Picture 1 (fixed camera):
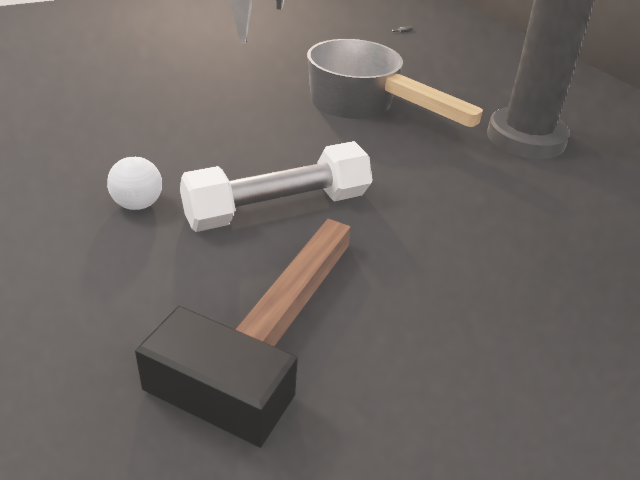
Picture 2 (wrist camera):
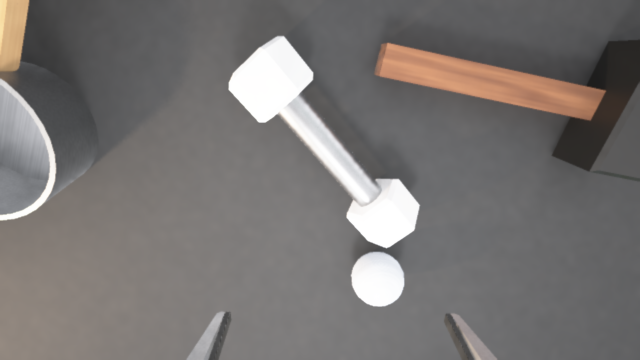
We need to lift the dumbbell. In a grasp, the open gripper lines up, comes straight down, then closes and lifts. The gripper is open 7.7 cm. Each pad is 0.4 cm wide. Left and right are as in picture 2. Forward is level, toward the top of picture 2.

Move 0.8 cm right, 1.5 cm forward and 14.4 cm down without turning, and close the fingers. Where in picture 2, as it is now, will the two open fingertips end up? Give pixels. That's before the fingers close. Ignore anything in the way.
(288, 155) and (386, 156)

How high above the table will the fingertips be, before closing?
2.4 cm

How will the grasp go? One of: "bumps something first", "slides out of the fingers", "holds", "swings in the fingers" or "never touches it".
slides out of the fingers
